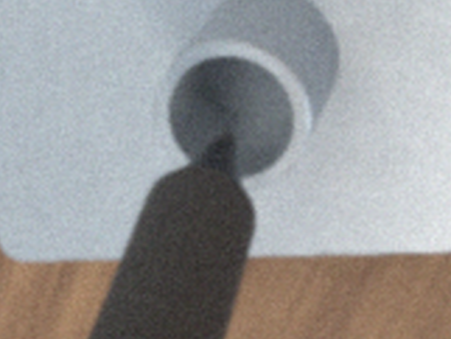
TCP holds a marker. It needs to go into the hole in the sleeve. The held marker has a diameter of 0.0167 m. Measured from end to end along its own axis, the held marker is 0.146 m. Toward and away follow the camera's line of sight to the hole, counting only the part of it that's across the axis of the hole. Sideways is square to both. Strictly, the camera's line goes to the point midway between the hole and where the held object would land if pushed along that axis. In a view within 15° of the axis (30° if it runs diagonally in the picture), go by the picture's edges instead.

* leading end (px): (227, 134)
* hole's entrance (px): (230, 118)
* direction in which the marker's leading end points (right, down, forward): [0.24, -0.61, 0.76]
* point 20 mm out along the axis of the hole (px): (199, 169)
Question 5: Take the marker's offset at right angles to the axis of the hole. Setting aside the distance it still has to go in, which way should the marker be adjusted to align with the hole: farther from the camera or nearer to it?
Nearer
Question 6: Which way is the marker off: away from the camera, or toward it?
away
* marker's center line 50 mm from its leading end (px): (167, 311)
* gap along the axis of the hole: 1.7 mm
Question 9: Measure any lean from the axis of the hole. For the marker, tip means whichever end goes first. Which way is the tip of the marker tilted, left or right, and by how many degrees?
Left, 6 degrees
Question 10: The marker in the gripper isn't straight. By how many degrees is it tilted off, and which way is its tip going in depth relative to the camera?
2°, tip toward the camera
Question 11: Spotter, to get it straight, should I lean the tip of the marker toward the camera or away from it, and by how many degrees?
Away from the camera, 2°
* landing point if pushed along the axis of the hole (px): (229, 130)
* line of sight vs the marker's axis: 29°
